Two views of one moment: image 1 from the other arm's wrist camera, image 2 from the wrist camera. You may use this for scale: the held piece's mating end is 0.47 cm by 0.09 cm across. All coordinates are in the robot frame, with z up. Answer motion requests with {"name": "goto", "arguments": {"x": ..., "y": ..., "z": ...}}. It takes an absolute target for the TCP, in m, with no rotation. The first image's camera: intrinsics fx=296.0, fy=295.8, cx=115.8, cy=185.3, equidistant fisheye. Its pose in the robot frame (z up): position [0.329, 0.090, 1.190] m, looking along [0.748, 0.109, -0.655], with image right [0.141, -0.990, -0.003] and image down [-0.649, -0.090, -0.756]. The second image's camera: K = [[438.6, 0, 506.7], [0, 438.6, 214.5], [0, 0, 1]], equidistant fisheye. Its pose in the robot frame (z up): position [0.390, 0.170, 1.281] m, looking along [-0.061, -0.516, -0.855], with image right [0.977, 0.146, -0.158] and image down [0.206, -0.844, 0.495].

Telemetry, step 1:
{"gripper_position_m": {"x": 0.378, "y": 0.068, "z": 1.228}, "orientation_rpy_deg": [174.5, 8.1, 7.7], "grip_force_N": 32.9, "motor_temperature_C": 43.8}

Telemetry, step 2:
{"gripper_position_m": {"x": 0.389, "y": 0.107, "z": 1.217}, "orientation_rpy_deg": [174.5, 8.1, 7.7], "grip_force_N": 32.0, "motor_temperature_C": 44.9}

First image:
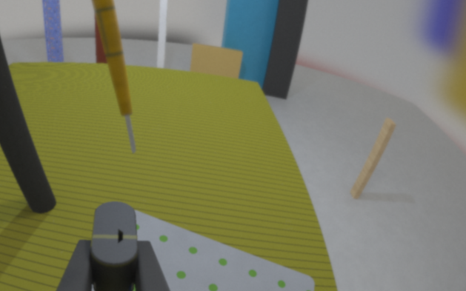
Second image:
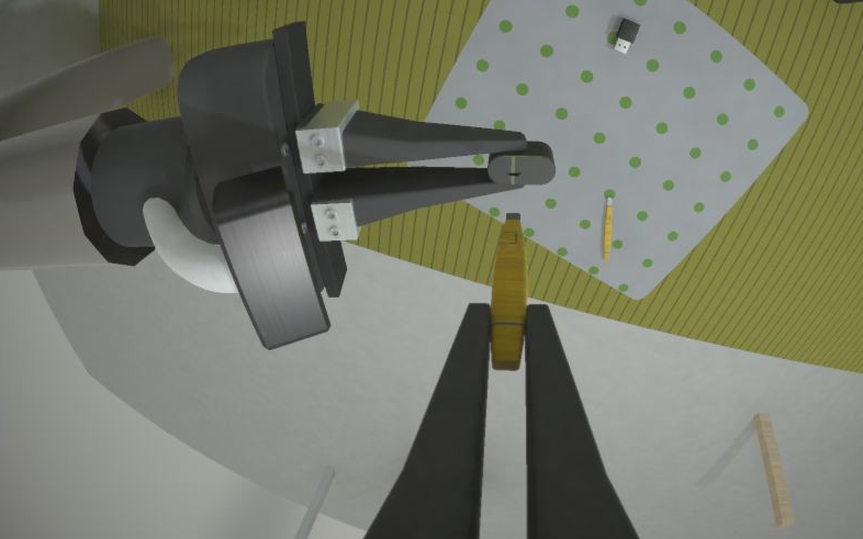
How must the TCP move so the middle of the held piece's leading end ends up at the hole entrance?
{"name": "goto", "arguments": {"x": 0.385, "y": 0.109, "z": 1.192}}

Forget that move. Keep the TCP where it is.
{"name": "goto", "arguments": {"x": 0.389, "y": 0.107, "z": 1.217}}

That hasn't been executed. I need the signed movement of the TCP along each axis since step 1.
{"x": 0.011, "y": 0.039, "z": -0.011}

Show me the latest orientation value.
[174.5, 8.1, 7.7]
